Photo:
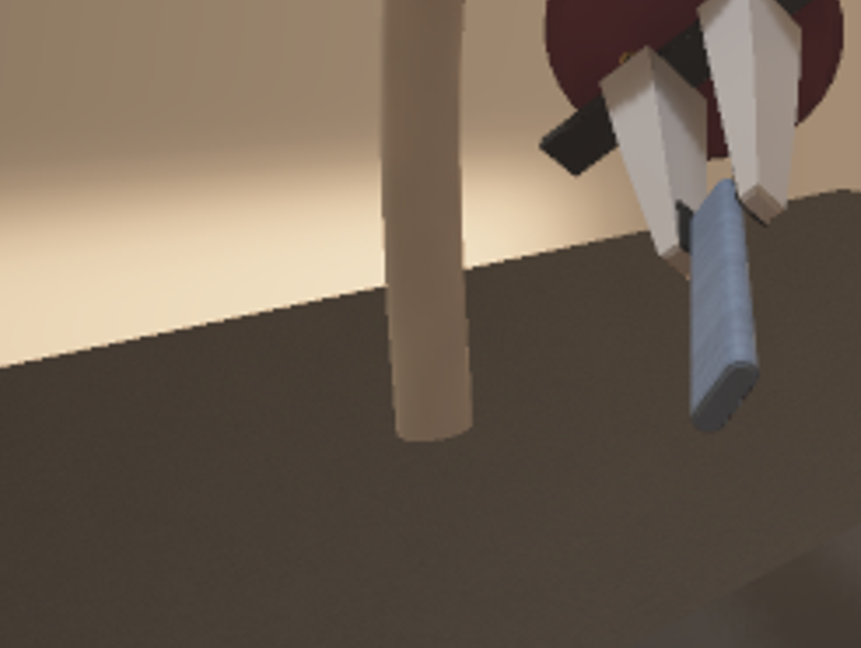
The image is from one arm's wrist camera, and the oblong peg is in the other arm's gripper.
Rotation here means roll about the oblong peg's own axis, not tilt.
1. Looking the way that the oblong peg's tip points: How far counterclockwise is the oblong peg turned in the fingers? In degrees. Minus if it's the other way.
-16.1
